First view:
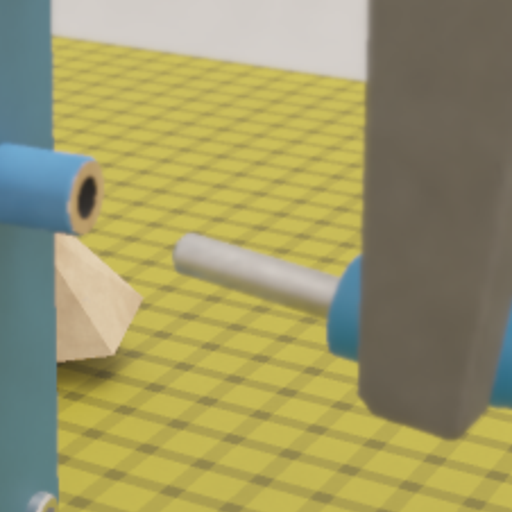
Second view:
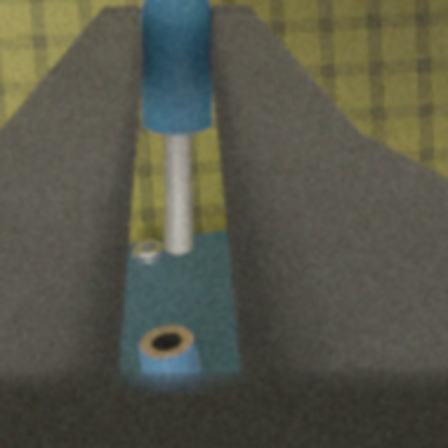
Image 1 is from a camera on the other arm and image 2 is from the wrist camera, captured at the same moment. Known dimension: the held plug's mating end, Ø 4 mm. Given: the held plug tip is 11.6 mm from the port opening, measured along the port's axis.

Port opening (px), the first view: [86, 197]
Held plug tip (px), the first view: [180, 251]
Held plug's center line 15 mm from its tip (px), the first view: [321, 295]
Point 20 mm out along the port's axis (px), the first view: [278, 229]
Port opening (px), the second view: [166, 341]
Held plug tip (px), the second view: [178, 250]
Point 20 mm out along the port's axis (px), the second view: [144, 205]
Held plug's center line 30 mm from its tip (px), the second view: [176, 35]
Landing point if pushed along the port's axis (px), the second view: [190, 328]
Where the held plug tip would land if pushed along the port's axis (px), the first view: [71, 232]

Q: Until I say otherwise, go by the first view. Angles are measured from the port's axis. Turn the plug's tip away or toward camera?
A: toward

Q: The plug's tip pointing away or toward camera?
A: away

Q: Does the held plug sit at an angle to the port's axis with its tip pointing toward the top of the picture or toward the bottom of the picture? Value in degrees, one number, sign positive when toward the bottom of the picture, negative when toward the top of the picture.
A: -6

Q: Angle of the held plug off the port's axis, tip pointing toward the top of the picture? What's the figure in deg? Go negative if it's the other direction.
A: 6

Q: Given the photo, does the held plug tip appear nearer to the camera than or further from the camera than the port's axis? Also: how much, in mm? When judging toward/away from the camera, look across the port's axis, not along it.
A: Nearer, 2.1 mm
